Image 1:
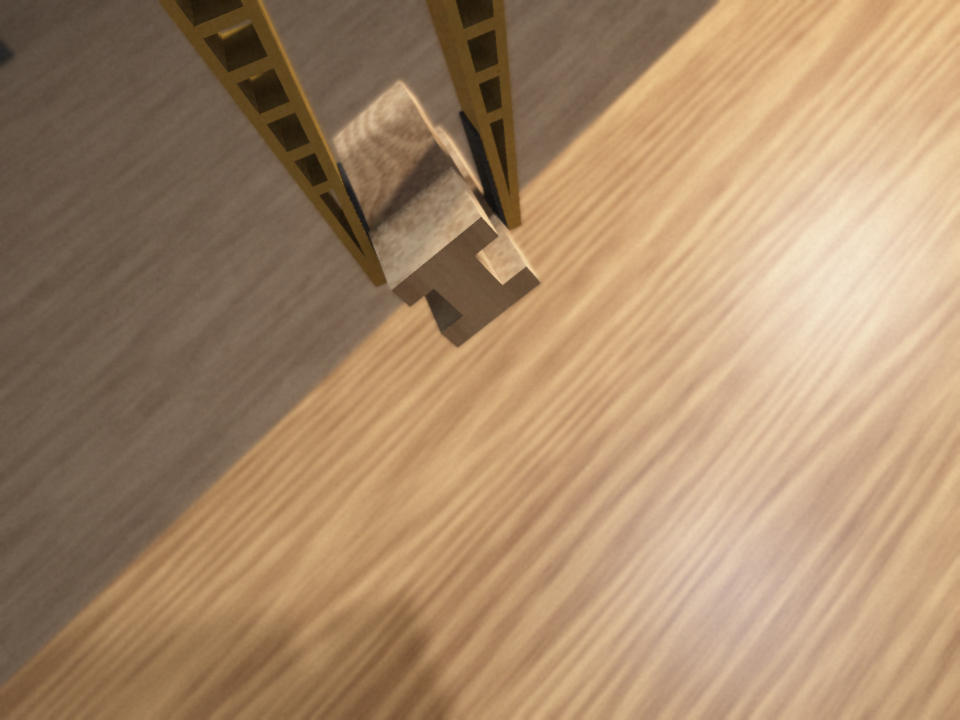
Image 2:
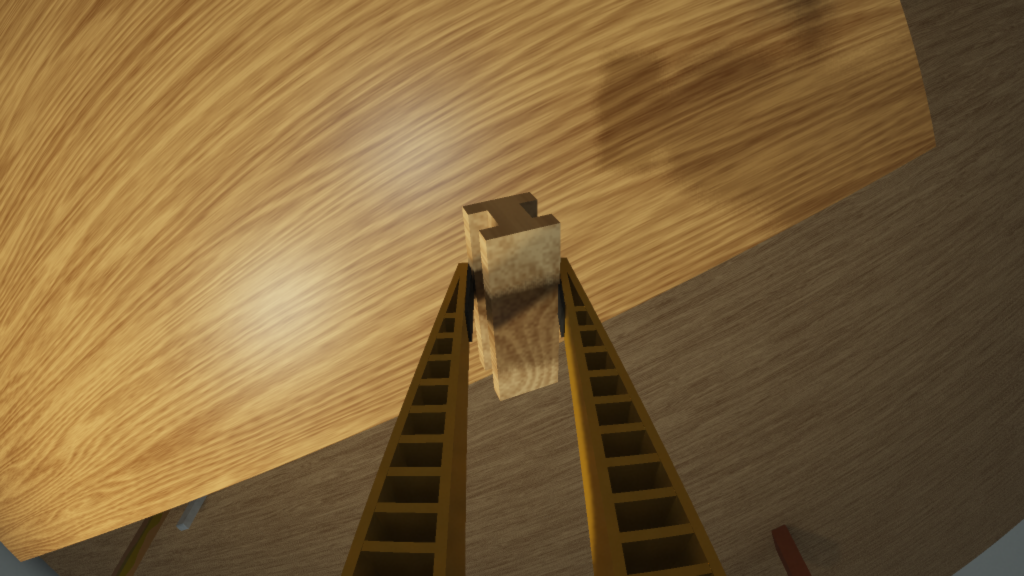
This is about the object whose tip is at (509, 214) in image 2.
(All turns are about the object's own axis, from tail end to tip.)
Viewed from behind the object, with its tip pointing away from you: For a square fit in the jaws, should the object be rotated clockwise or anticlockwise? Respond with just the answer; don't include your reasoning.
anticlockwise
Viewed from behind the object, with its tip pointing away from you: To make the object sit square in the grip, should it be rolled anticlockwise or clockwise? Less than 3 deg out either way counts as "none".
anticlockwise
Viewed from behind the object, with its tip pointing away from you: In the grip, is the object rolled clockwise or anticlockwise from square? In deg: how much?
clockwise, 20 deg
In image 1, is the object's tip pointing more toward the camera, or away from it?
toward
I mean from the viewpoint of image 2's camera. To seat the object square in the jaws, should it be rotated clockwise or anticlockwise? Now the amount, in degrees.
clockwise, 20 deg
